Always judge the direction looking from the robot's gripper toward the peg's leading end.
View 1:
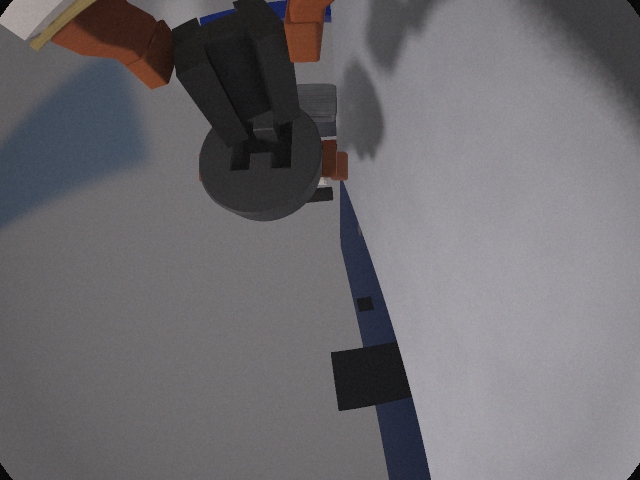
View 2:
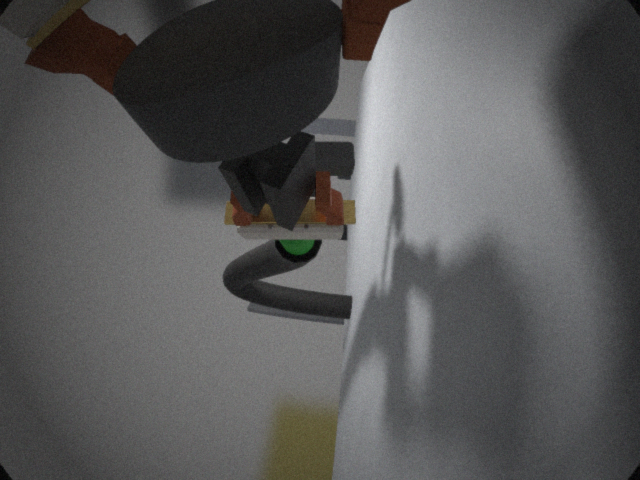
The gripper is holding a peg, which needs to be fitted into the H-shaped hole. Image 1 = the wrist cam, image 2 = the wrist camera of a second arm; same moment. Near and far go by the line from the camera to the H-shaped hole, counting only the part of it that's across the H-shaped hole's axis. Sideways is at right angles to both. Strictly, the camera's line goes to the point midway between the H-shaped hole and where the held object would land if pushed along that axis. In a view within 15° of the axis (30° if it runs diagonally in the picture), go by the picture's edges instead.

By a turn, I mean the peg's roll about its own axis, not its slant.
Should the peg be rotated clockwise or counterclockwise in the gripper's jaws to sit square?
clockwise
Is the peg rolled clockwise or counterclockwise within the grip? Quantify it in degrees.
24.2 degrees counterclockwise
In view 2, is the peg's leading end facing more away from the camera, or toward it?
toward
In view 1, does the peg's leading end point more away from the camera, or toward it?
away
